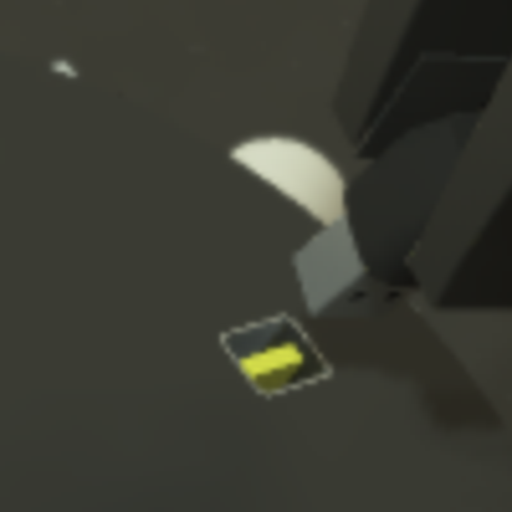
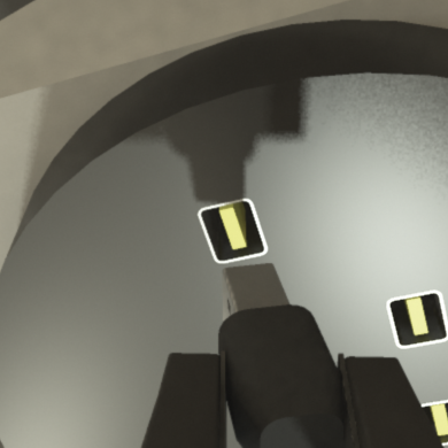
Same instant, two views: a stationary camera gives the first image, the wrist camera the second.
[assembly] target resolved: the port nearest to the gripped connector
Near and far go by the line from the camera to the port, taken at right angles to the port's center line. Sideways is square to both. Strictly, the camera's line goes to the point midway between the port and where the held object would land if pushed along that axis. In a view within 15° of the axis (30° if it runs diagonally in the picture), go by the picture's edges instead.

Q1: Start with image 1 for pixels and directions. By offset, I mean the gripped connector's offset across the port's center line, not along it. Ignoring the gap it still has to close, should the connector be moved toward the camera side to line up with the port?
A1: No
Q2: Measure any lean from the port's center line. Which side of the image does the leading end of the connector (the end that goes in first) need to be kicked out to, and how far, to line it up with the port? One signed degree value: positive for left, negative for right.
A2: -10.2°
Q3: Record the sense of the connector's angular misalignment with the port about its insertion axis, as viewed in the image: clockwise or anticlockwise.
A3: clockwise
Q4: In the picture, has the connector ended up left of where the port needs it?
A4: No
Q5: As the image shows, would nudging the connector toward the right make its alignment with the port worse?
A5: Yes
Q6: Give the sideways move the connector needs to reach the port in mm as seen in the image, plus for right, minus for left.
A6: -1.2 mm
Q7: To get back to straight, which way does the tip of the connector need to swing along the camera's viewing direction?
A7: Toward the camera
